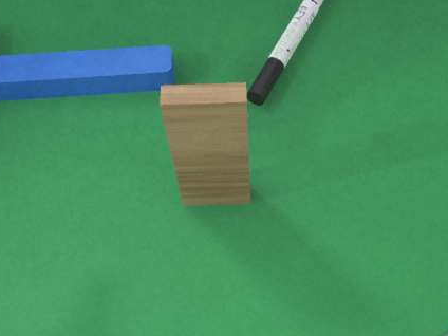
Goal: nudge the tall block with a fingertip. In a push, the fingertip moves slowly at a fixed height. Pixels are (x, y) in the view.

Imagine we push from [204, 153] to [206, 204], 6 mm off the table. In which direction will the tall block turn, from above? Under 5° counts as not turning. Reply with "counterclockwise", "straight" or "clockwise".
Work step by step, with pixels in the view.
In the view, it goes mostly down.
The center of mass is at [211, 151]. Projected to the push's height, it's at [216, 192].
The push's line passes left of the center of mass.
Pushing down, left of the center of mass, turns it counterclockwise.
Answer: counterclockwise
